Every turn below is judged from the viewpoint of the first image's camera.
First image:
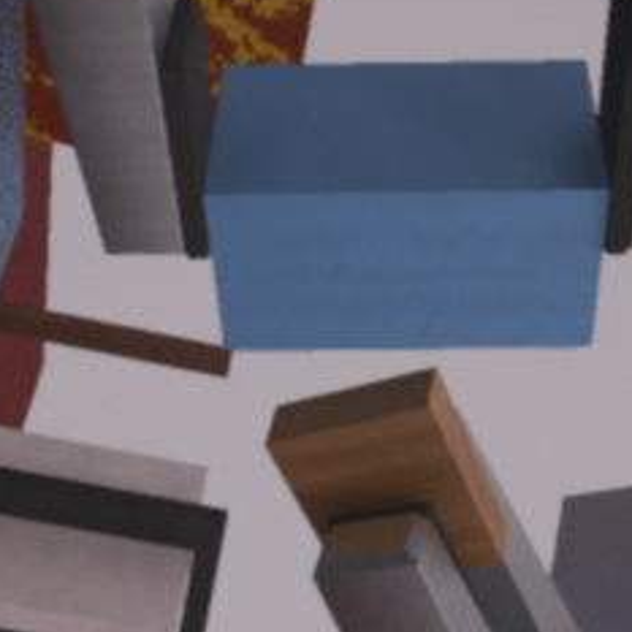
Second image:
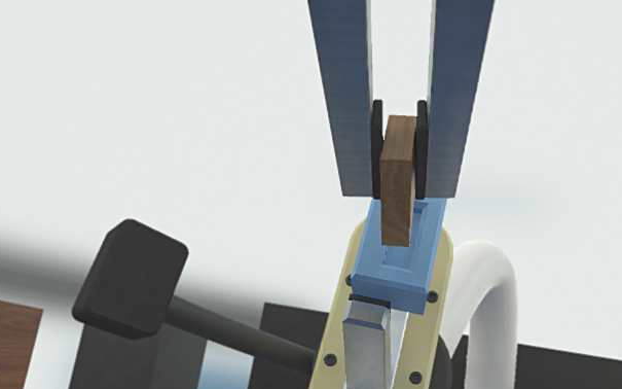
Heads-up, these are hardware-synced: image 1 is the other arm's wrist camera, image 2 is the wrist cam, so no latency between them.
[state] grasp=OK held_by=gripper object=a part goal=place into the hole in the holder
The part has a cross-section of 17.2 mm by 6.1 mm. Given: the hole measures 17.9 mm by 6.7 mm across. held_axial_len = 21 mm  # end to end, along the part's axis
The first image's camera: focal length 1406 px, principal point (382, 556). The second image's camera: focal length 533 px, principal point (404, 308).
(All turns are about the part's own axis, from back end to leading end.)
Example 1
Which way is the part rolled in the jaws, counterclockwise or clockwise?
counterclockwise
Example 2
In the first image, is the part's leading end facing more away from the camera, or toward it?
toward
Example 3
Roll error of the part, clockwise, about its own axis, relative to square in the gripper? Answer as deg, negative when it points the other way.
-4.3
